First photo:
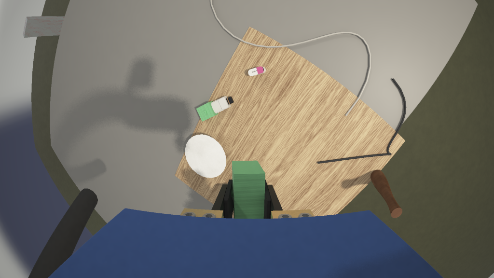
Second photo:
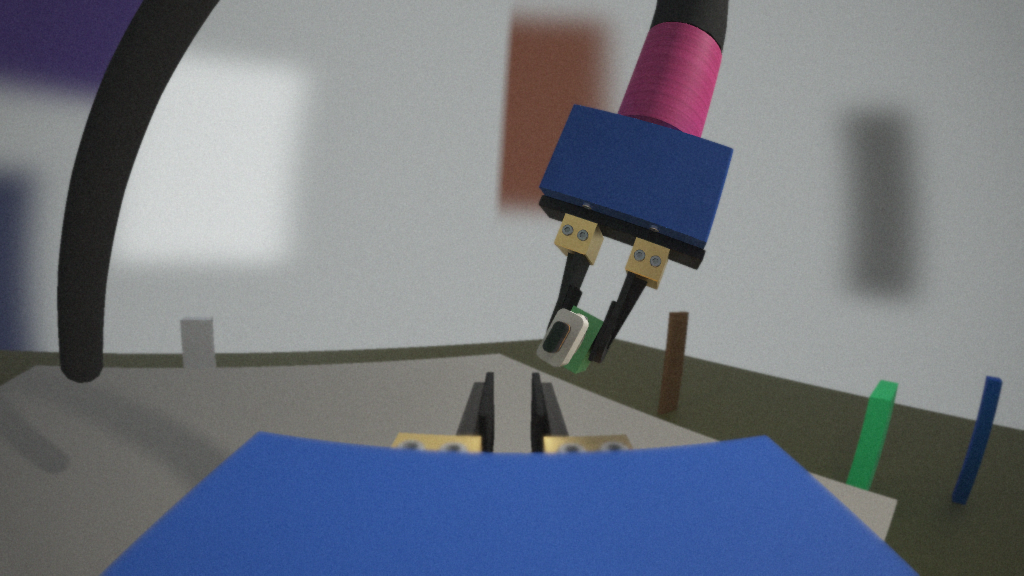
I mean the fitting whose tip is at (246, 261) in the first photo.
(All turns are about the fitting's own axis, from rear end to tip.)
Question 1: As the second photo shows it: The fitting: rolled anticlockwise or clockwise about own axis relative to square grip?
clockwise
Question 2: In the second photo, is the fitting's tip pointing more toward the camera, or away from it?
toward
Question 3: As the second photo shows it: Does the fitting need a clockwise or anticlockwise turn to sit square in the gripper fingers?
anticlockwise
